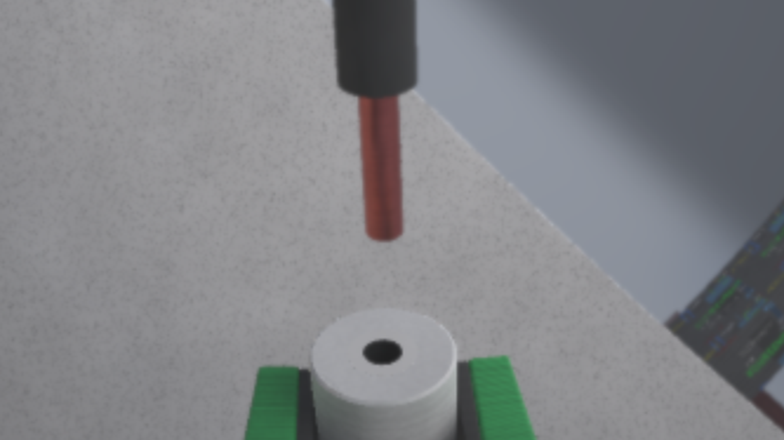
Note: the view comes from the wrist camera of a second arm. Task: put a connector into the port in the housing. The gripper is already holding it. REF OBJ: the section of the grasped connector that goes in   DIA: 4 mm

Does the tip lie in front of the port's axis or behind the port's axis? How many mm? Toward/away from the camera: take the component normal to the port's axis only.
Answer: In front, 3.7 mm
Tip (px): [384, 234]
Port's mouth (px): [382, 352]
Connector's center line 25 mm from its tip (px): [374, 11]
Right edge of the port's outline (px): [402, 351]
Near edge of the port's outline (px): [383, 365]
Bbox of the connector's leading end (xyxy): [371, 227, 398, 242]
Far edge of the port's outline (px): [381, 339]
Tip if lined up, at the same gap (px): [374, 215]
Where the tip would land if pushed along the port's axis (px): [391, 372]
